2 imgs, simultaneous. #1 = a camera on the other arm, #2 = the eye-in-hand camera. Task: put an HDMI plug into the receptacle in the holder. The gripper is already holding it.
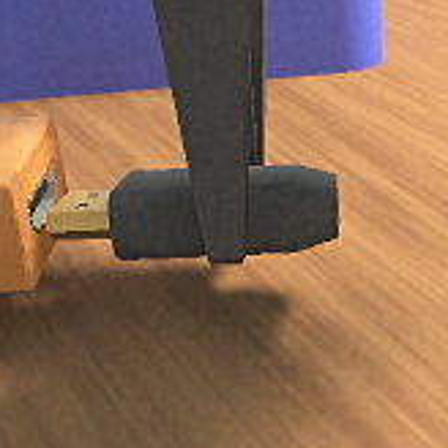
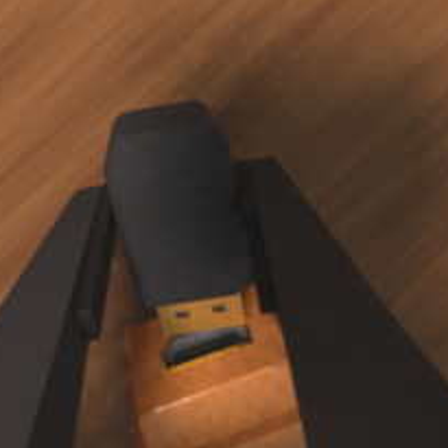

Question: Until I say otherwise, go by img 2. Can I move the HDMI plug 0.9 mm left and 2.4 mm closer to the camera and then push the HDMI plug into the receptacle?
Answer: Not yet. Twist the HDMI plug 12° counterclockwise, as seen from its tail end. Then make that move, and guide it straight in.
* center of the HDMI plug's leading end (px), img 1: (58, 216)
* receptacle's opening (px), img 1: (44, 199)
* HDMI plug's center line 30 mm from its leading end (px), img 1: (271, 207)
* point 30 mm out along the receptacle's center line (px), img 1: (257, 190)
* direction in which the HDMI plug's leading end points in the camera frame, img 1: [-1.00, 0.05, -0.06]
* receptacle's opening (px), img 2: (204, 342)
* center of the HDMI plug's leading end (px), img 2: (204, 319)
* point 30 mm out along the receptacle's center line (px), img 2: (169, 191)
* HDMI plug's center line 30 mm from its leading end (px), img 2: (170, 170)
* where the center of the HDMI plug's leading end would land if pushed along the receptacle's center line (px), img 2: (206, 328)
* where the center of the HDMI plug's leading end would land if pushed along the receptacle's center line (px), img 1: (45, 217)
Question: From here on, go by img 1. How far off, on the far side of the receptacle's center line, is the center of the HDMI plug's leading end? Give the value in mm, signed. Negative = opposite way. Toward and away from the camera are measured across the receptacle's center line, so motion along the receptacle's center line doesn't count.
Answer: 0.1
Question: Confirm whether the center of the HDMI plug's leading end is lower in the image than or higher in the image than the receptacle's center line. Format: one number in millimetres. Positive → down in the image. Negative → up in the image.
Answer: 2.6
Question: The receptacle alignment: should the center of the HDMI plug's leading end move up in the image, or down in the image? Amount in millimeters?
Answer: up, 2.6 mm
